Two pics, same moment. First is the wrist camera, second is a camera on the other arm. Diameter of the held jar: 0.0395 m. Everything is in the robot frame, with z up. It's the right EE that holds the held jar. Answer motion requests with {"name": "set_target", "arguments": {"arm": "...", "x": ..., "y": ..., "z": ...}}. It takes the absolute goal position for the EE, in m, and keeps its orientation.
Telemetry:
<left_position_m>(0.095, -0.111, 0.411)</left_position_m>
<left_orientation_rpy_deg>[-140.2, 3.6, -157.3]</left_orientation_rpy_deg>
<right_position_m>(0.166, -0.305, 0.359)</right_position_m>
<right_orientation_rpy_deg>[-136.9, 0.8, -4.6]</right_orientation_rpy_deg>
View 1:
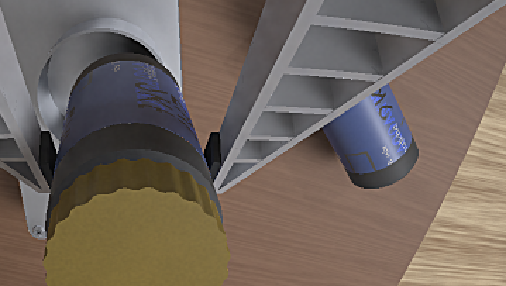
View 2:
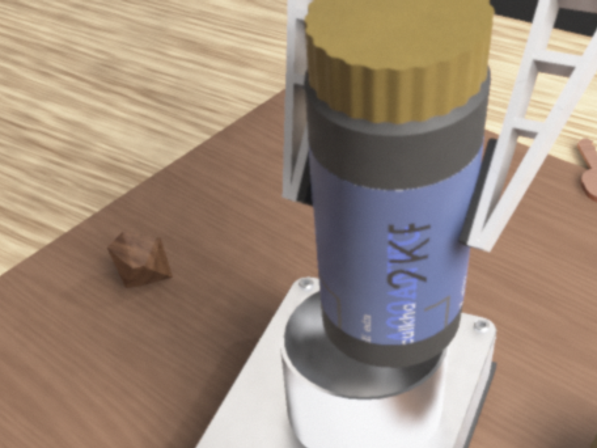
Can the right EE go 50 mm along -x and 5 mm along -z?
{"name": "set_target", "arguments": {"arm": "right", "x": 0.116, "y": -0.305, "z": 0.354}}
